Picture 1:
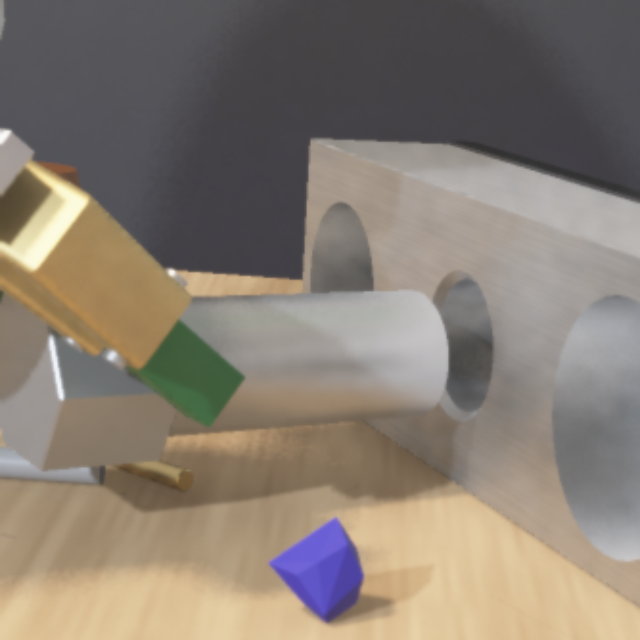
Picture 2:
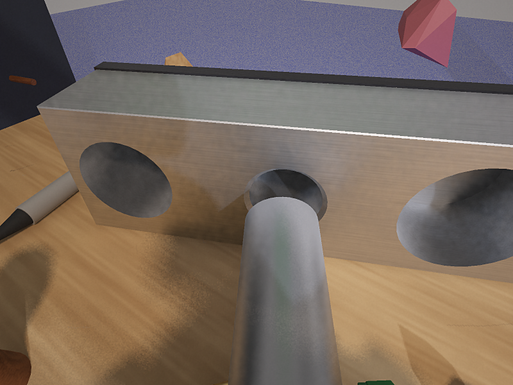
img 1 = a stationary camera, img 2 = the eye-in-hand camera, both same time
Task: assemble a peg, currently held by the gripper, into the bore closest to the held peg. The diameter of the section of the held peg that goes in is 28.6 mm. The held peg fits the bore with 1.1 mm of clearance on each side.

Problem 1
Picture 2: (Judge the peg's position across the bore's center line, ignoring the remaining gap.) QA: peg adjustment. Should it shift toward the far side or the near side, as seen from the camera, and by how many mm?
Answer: Near side, 1.5 mm
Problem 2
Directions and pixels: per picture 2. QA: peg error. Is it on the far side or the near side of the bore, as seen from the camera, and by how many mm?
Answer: Far side, 1.5 mm
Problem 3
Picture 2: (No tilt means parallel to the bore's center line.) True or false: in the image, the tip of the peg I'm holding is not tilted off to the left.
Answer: False
